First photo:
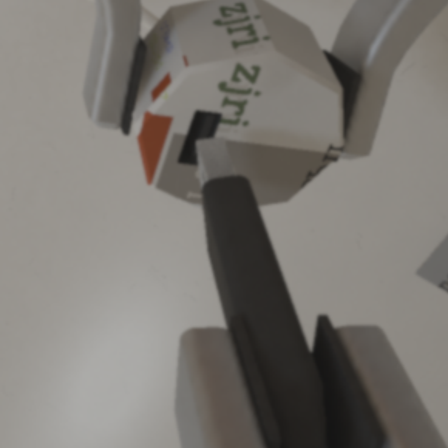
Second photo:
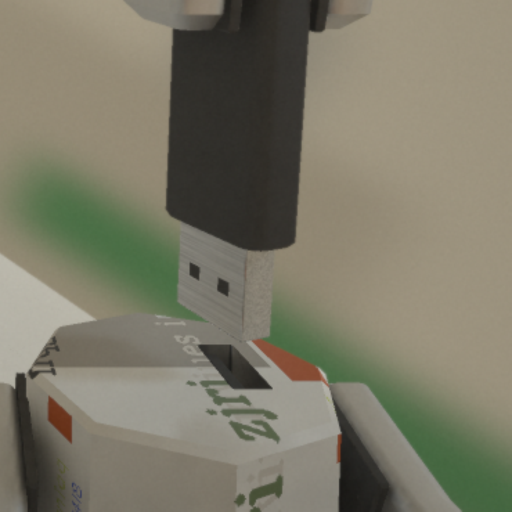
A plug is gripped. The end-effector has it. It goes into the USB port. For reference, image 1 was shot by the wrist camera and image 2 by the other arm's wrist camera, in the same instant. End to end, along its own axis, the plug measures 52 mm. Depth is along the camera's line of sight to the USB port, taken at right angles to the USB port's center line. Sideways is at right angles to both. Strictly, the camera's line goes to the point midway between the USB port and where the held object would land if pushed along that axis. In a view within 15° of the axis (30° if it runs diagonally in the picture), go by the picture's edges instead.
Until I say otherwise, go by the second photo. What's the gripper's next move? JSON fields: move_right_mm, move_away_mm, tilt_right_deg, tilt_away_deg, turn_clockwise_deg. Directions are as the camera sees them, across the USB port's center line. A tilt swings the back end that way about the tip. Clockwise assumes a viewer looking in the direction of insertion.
{"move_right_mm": 1.5, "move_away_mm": 0.0, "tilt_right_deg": -1, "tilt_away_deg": 3, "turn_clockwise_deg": 20}
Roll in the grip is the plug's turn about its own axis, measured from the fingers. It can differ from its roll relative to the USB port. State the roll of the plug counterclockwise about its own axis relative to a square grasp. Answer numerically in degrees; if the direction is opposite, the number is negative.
+10
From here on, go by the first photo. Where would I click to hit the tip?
[212, 165]
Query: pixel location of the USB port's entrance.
[199, 138]
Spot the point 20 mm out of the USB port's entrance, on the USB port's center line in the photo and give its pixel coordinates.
[221, 227]
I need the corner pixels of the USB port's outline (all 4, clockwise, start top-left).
[195, 109], [223, 113], [203, 166], [176, 163]
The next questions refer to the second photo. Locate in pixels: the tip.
[220, 319]
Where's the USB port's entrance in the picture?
[232, 365]
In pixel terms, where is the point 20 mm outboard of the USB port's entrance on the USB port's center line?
[236, 210]
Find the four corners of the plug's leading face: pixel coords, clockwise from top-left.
[176, 302], [203, 298], [270, 337], [240, 343]
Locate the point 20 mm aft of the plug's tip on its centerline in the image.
[228, 165]
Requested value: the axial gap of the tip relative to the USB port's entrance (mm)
5.8
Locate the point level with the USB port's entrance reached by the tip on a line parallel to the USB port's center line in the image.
[219, 363]
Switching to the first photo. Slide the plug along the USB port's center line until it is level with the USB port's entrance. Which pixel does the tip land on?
[206, 142]
